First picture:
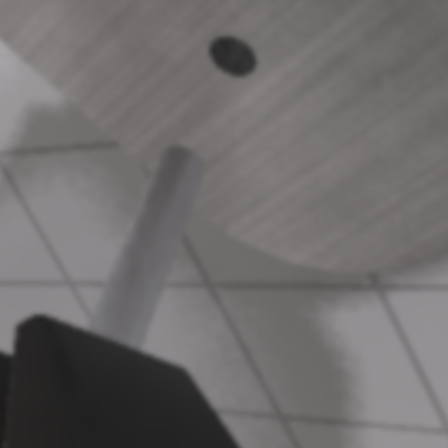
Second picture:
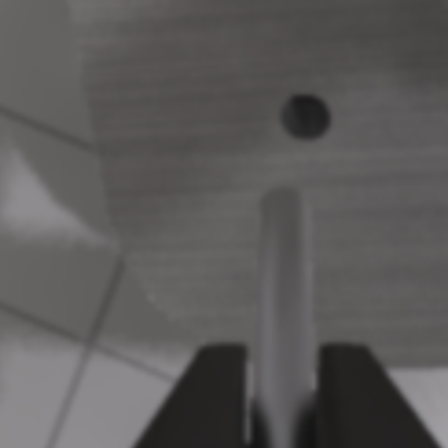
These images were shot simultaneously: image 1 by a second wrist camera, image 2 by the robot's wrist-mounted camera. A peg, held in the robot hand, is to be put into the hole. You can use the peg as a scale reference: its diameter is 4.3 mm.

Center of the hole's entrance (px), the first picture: x=232, y=56
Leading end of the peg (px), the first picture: x=182, y=165
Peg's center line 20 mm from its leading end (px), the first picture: x=113, y=339
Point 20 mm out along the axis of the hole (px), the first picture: x=155, y=197
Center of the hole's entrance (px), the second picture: x=305, y=117
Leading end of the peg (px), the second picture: x=283, y=209
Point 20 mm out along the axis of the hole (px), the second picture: x=275, y=233
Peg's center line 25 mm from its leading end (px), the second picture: x=282, y=426
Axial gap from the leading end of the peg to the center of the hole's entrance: 15.1 mm
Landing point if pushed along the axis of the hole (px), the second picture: x=305, y=124
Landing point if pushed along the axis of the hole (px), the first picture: x=237, y=61

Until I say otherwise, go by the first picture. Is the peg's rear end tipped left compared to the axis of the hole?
No

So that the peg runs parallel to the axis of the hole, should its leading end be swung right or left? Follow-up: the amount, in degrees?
Right, 4.4°

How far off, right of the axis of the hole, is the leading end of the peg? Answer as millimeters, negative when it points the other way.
0.7

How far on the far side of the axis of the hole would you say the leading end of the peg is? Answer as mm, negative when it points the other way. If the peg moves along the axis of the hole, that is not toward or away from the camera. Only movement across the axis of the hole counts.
0.3

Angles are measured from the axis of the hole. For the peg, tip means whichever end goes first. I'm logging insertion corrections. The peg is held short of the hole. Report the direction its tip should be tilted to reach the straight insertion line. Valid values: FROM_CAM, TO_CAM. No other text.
TO_CAM

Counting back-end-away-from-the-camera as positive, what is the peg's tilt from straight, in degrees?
-6.5 degrees

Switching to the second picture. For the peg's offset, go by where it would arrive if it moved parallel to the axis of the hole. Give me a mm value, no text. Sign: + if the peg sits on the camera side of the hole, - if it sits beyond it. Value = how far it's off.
-0.7

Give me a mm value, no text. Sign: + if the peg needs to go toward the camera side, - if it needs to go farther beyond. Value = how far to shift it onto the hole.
0.7
